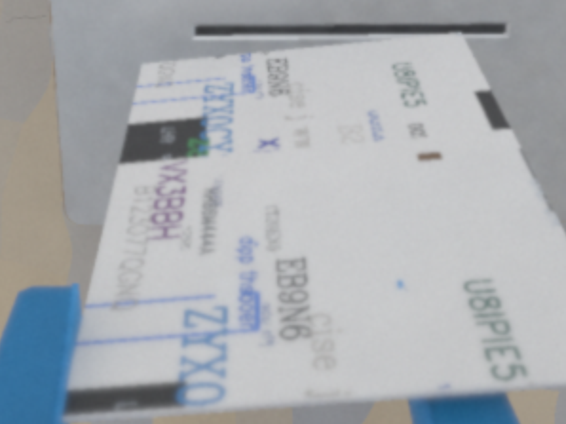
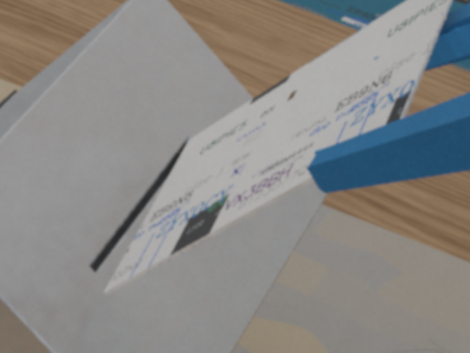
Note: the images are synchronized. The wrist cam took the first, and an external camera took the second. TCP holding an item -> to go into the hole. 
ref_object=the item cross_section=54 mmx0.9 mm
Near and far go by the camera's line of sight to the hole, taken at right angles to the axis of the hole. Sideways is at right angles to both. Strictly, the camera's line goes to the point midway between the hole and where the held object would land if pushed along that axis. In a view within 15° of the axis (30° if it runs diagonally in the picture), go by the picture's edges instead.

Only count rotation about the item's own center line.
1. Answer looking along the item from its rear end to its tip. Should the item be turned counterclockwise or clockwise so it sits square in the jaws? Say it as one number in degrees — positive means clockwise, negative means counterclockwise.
7
